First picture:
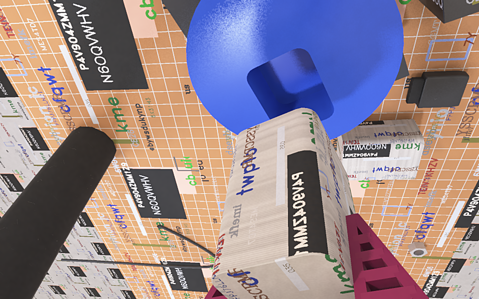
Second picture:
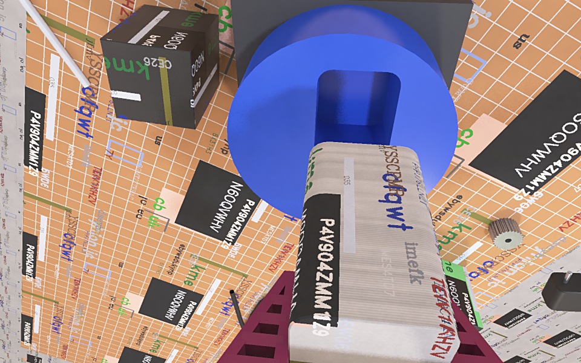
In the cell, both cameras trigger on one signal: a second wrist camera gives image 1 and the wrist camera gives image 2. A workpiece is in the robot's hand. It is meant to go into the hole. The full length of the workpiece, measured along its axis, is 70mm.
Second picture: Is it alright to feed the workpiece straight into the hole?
Yes. It's lined up and straight, so push it straight in.
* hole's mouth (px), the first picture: (291, 94)
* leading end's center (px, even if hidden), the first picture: (293, 159)
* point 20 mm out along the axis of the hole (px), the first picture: (291, 112)
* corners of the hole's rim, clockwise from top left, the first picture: (242, 73), (304, 43), (337, 114), (280, 136)
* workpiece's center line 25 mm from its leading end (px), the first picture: (294, 199)
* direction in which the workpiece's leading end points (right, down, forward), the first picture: [0.11, -0.63, 0.77]
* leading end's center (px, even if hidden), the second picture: (357, 197)
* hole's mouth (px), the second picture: (354, 119)
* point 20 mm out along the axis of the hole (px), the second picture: (355, 141)
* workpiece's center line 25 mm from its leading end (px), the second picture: (358, 245)
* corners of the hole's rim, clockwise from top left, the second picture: (317, 68), (403, 72), (386, 162), (313, 157)
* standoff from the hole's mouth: 59.8 mm
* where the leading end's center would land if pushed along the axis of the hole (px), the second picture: (354, 118)
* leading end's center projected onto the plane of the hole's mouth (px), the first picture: (291, 95)
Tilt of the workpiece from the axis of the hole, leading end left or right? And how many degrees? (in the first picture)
0°
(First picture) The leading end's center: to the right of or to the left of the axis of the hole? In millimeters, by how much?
0.1 mm right
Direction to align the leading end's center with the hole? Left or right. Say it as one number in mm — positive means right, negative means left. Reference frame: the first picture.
-0.1
